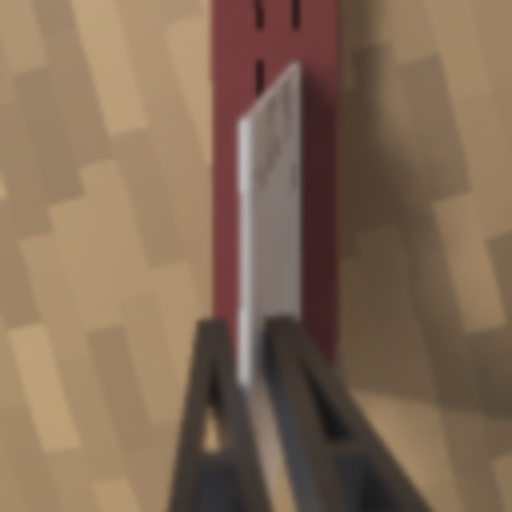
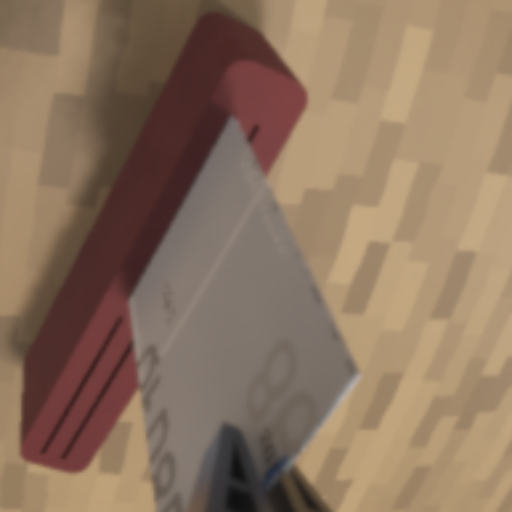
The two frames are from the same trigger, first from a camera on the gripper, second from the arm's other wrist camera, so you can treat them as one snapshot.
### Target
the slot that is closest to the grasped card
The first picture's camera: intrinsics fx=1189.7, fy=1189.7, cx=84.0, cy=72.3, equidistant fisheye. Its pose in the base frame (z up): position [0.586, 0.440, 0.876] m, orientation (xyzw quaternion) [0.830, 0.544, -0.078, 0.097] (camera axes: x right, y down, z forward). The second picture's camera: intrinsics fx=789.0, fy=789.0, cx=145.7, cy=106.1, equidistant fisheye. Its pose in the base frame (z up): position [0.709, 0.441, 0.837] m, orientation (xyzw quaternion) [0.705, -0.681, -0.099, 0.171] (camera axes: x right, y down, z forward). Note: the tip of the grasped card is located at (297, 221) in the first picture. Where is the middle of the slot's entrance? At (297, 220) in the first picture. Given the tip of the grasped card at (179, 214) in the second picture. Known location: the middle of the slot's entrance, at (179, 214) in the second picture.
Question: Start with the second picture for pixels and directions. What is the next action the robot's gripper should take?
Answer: It's lined up and straight, so push it straight in.
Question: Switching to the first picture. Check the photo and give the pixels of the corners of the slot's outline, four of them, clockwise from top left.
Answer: (292, 65), (300, 65), (299, 368), (291, 368)
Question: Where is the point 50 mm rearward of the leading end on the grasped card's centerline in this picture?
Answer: (274, 298)
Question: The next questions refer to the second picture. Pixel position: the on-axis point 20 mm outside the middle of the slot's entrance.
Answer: (191, 261)
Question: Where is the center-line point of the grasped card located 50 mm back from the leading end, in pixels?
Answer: (215, 352)
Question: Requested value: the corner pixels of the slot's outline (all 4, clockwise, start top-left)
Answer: (229, 117), (234, 120), (133, 300), (129, 298)
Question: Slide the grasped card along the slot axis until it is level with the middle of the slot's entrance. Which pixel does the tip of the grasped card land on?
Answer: (179, 213)
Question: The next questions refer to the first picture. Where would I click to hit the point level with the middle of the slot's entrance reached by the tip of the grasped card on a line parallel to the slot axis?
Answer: (297, 221)
